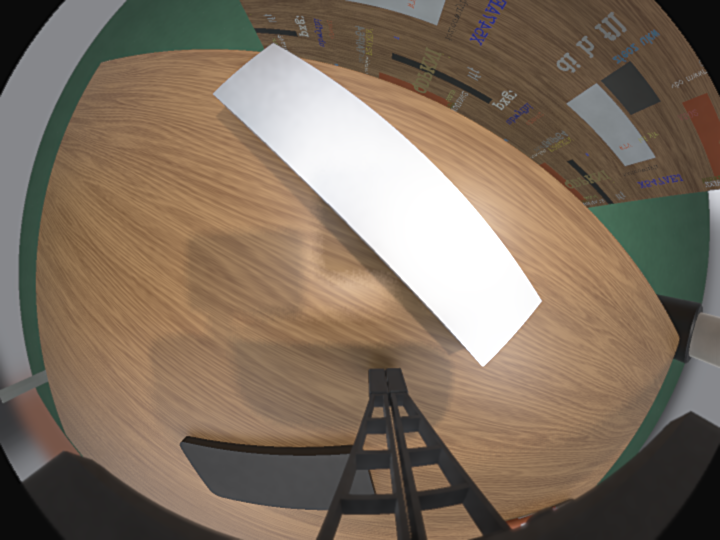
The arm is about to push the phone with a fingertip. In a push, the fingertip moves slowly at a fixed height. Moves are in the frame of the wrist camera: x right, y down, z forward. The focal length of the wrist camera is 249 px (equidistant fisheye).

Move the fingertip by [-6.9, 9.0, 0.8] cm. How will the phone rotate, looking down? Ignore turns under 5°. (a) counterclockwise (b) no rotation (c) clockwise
c
